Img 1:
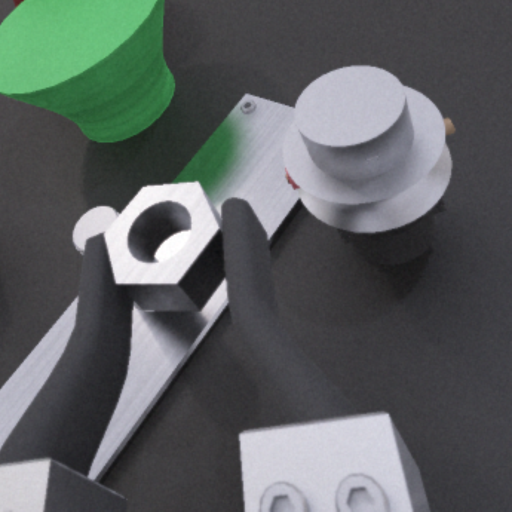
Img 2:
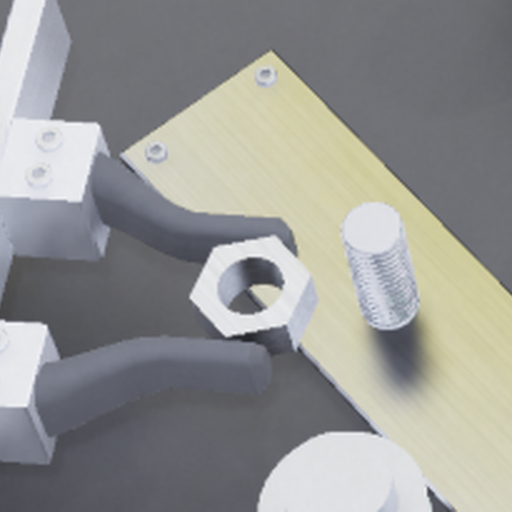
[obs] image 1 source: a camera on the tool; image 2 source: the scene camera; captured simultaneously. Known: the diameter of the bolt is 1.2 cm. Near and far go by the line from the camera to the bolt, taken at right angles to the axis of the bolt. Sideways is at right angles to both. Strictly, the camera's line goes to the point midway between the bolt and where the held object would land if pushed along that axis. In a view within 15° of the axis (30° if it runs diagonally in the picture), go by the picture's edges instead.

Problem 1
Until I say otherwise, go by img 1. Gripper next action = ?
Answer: Shift the grasped nut 8.7 mm left and 26.7 mm away from the camera. Then push it straight on.
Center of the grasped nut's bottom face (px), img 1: [182, 260]
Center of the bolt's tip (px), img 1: [94, 227]
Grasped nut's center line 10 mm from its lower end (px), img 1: [159, 231]
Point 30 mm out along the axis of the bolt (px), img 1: [14, 140]
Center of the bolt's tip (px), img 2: [371, 226]
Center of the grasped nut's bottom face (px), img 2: [259, 313]
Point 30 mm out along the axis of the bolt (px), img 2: [351, 141]
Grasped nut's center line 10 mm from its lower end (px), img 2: [250, 286]
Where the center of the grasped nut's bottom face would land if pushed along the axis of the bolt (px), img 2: [262, 325]
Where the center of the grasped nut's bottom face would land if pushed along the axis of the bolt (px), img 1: [192, 272]
